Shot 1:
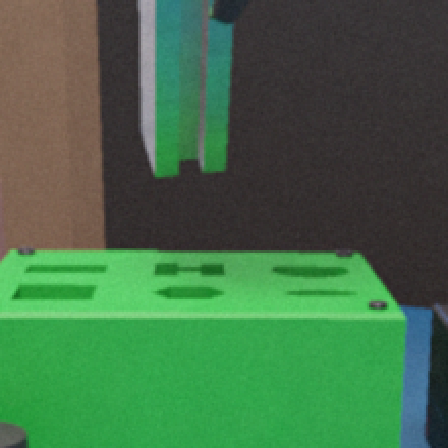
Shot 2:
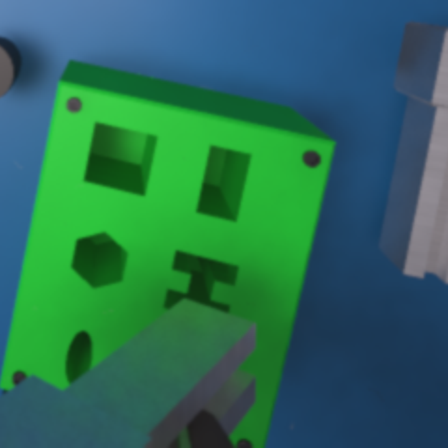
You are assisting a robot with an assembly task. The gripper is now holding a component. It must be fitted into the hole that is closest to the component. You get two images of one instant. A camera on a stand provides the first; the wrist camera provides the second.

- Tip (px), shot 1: (182, 151)
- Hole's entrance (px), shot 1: (189, 269)
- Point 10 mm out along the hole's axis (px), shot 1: (189, 228)
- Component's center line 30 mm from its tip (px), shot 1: (185, 39)
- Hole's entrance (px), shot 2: (200, 287)
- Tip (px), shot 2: (218, 347)
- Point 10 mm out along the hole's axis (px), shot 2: (206, 307)
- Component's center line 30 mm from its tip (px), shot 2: (153, 411)
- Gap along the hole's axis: 28 mm
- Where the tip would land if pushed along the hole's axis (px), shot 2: (200, 282)
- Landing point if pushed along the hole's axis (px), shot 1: (184, 269)

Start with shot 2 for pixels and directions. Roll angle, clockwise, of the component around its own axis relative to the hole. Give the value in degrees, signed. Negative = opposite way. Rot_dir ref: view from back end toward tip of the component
-12

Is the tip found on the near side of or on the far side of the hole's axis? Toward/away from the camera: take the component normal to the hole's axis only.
Near side

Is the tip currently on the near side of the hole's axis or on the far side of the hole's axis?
Near side

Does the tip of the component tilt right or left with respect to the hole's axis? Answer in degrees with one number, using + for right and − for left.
30

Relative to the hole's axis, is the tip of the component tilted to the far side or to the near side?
Far side

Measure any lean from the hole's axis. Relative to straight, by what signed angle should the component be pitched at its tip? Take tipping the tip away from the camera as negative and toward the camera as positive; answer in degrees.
+14°

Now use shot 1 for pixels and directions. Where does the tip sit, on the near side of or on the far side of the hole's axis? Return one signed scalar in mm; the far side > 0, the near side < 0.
0

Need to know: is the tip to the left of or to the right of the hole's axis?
Left
